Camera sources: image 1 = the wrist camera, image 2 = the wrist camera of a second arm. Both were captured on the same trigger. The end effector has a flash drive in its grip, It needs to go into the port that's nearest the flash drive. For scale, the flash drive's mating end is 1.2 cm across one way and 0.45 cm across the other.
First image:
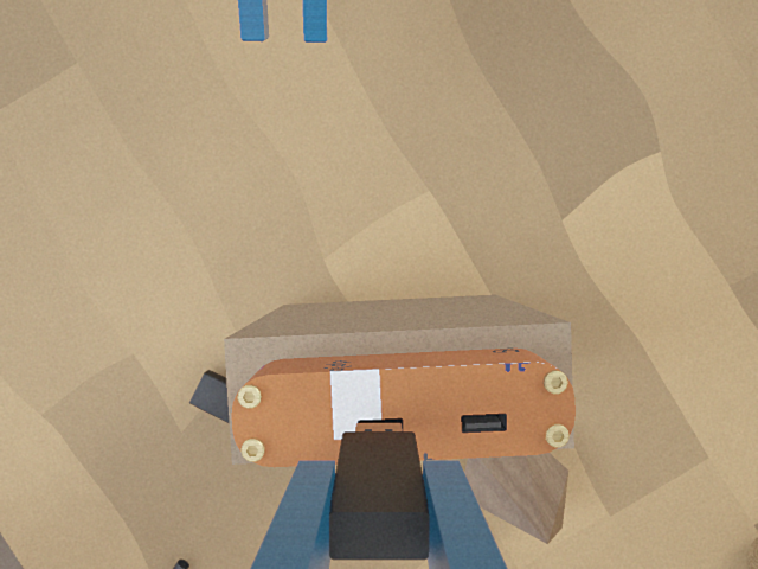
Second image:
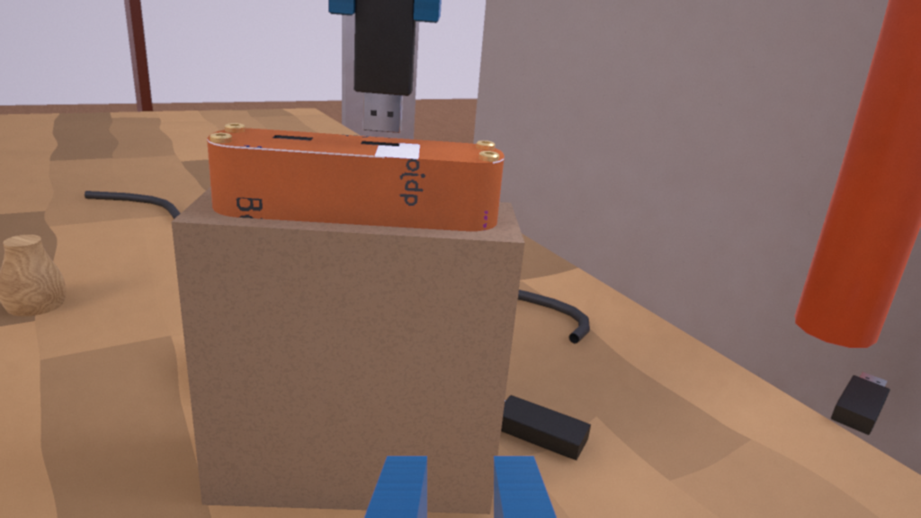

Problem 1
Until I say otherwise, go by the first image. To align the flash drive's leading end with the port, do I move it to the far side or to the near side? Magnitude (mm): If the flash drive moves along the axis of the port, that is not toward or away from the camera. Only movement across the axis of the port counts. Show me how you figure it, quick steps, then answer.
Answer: The first image: leading end at [378, 431], port at [380, 428]
The second image: leading end at [382, 130], port at [380, 143]
Let g be the gap along the axis, d the offset away from the first image's camera, and s the offset to the right in the first image
s ≈ -0.5 mm
In the first image it looks 0.8 mm out along the axis: 0.3 g + 0.95 d + 0.01 s = 0.8
In the second image it looks 4.3 mm out along the axis: 0.97 g + 0.23 d + 0.03 s = 4.3
Solving: g = 4.6 mm, d = -0.6 mm
=> Far side, 0.6 mm

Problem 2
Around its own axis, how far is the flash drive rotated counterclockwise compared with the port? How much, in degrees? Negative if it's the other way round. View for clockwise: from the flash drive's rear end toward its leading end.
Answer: -3

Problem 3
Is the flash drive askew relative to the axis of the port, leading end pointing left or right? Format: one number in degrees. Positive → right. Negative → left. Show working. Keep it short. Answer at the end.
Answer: Leading end at [378, 431]
50 mm back along its center line: [379, 530]
If it were straight, that would be at [379, 521]
The difference has a component of 0.1 px left
At about 5.65 px/mm, that's 0.1 / 5.65 = 0.0 mm
Its rear end leans asin(0.0 / 50) = 0° that way
=> 0

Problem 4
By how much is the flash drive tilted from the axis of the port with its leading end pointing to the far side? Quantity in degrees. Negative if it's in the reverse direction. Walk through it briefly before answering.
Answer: Leading end at [378, 431]
50 mm back along its center line: [379, 530]
If it were straight, that would be at [379, 521]
The difference has a component of 10.0 px to the far side
At about 5.5 px/mm, that's 10.0 / 5.5 = 1.8 mm
Its rear end leans asin(1.8 / 50) = 2° that way, so its leading end points to the near side
=> -2
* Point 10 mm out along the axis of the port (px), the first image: [380, 440]
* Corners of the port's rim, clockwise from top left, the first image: [357, 420], [402, 417], [403, 436], [357, 438]
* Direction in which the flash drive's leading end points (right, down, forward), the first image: [0.00, -0.10, 1.00]
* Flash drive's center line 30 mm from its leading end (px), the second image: [385, 32]
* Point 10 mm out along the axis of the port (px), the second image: [381, 113]
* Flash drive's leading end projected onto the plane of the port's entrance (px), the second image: [381, 144]
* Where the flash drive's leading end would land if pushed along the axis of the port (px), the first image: [378, 425]

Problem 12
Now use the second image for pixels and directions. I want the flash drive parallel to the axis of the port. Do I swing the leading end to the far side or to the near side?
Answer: Far side

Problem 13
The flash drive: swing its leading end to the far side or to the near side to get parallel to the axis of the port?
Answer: Far side
